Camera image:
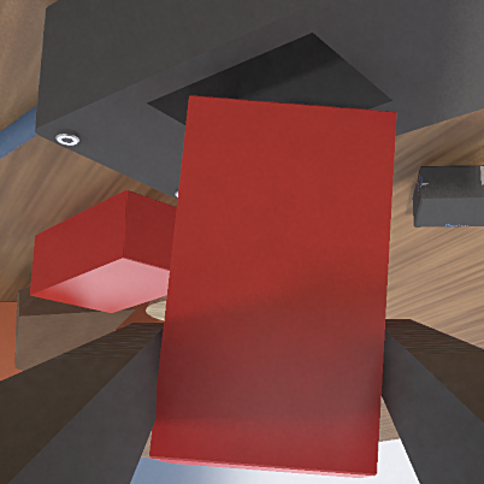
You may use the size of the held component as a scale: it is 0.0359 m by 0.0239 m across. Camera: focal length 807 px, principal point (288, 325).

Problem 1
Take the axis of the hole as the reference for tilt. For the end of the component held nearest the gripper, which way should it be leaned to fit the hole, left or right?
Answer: right

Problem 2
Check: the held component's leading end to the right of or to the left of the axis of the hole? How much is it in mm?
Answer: Right, 4.4 mm

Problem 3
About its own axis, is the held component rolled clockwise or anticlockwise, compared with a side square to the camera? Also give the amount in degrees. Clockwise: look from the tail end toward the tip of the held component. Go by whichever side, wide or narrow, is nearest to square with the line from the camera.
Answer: Anticlockwise, 1°

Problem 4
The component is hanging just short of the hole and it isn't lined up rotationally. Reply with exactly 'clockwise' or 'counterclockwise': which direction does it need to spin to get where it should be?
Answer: counterclockwise

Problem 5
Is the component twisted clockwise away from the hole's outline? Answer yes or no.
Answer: Yes

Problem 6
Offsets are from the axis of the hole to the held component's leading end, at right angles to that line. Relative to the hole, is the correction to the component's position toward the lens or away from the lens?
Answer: Away from the lens

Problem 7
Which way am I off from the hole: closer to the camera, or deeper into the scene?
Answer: Closer to the camera.

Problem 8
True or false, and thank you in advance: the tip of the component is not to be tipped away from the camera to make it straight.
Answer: False

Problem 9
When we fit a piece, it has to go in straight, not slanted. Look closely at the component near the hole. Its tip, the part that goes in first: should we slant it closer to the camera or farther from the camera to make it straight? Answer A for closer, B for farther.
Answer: B
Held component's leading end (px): (291, 132)
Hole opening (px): (269, 102)
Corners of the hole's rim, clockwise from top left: (146, 103), (312, 32), (393, 100), (236, 154)
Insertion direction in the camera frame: [0.00, -0.97, 0.25]
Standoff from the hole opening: 8.3 mm
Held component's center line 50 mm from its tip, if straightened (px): (290, 397)
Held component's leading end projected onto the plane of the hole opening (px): (291, 93)
